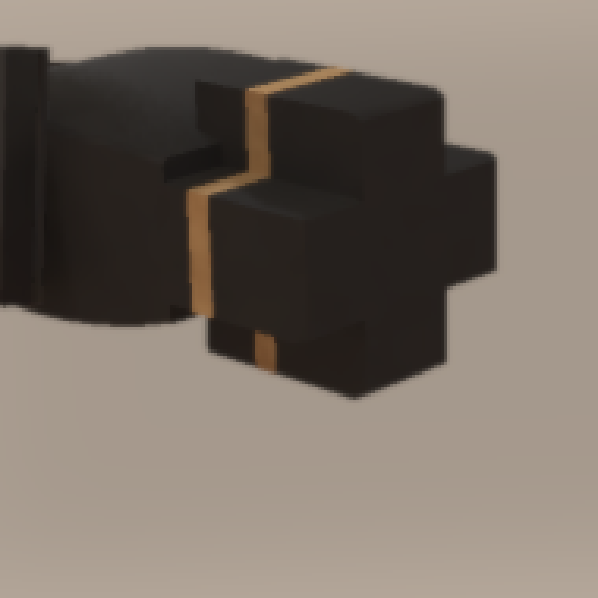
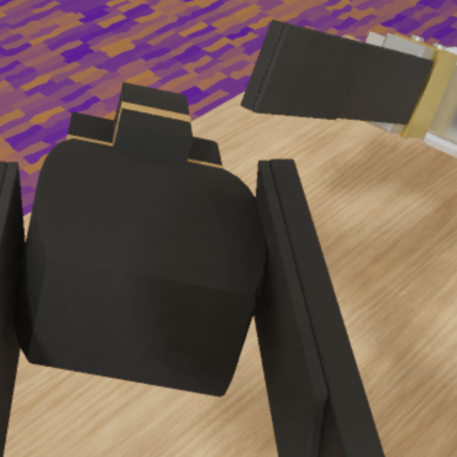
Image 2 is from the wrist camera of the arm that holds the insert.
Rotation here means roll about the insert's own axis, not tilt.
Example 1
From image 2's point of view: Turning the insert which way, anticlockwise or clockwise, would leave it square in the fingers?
Anticlockwise

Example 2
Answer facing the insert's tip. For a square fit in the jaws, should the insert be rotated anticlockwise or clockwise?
Clockwise
